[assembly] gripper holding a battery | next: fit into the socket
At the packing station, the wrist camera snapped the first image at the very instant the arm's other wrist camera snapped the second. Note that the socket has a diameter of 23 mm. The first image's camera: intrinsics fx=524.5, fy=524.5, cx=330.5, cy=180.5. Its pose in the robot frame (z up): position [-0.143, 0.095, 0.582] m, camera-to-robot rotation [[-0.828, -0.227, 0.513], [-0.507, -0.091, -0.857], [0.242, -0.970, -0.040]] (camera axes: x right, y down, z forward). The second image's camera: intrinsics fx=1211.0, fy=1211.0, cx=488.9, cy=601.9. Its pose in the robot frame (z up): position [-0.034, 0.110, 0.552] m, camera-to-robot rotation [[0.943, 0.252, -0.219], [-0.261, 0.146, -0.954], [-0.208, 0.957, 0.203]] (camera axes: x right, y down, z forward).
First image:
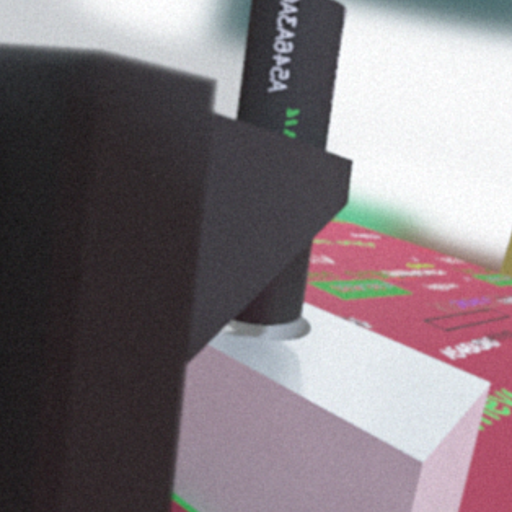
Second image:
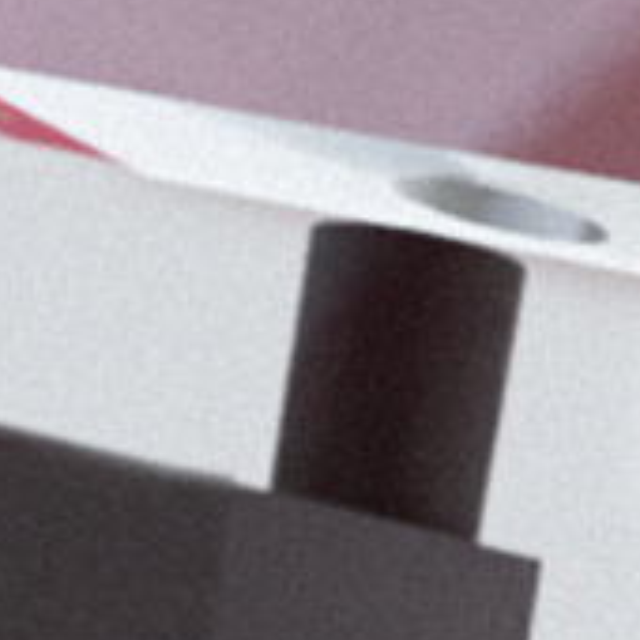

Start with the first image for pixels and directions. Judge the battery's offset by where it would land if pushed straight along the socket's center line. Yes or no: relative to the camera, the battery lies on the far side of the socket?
No

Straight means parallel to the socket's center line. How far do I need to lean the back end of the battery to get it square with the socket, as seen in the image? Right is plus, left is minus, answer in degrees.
3.1°

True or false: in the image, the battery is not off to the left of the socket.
False
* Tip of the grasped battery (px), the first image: [257, 309]
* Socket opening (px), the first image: [267, 320]
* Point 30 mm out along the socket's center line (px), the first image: [289, 205]
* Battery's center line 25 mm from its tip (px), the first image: [272, 203]
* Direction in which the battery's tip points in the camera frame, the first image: [-0.15, 0.99, 0.09]
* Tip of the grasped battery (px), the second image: [420, 247]
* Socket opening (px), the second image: [500, 212]
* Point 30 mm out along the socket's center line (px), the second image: [434, 499]
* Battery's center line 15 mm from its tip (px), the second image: [393, 404]
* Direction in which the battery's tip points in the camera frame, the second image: [0.18, -0.98, -0.10]
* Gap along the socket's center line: 6.5 mm
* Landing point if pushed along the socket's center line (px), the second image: [435, 178]
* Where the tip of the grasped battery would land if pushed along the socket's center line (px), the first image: [252, 335]
